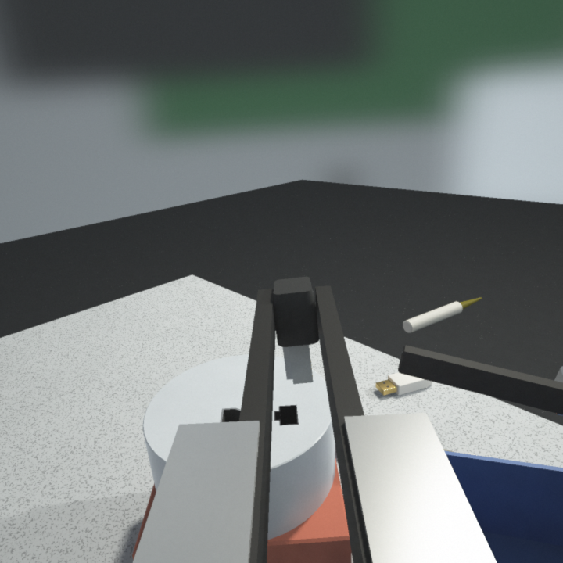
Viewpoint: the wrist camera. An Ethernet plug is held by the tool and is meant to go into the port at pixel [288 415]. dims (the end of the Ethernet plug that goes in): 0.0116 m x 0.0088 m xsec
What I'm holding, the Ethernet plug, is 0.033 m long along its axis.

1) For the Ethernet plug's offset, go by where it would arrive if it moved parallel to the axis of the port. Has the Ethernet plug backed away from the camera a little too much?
No
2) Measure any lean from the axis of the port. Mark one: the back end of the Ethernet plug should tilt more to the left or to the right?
right
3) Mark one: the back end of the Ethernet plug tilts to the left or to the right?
left
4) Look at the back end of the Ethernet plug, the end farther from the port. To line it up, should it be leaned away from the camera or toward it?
Toward it
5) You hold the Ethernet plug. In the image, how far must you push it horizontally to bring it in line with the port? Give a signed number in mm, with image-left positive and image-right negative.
+6 mm
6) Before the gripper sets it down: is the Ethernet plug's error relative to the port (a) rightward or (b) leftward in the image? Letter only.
a
